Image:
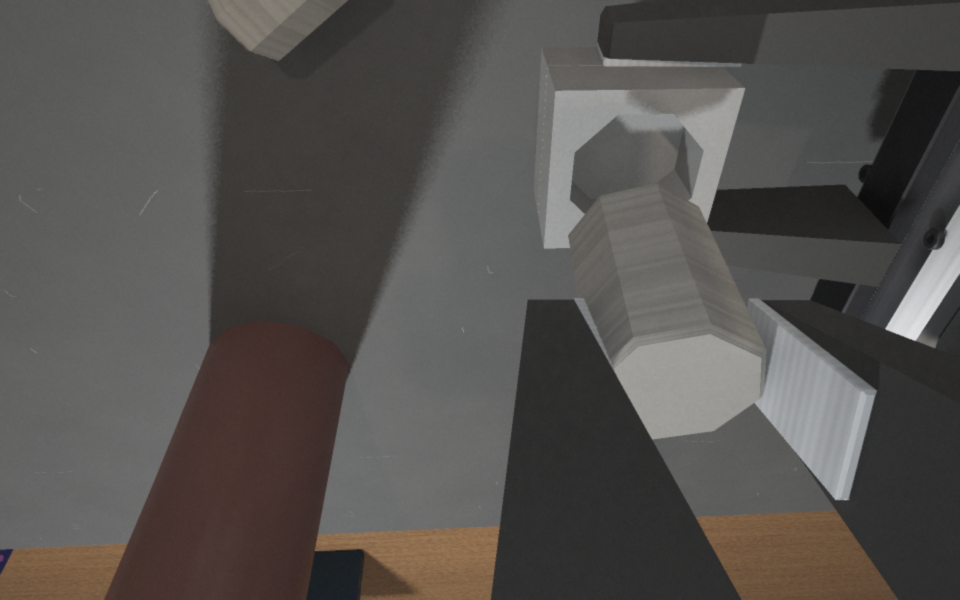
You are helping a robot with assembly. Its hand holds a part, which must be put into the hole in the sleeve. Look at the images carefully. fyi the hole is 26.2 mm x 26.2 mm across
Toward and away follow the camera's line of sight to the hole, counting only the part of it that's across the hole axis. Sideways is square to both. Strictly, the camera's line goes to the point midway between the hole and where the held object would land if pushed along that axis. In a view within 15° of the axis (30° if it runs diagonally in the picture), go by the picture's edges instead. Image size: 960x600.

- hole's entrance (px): (634, 175)
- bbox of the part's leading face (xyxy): [574, 187, 694, 284]
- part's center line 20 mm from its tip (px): (656, 314)
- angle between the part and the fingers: 22 degrees
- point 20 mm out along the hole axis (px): (659, 227)
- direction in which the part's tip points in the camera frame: [0.03, -0.67, 0.74]
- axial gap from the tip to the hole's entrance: 20 mm
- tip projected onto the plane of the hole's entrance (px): (613, 186)
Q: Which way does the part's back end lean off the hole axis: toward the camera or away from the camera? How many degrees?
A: away, 1 degree
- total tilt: 3 degrees
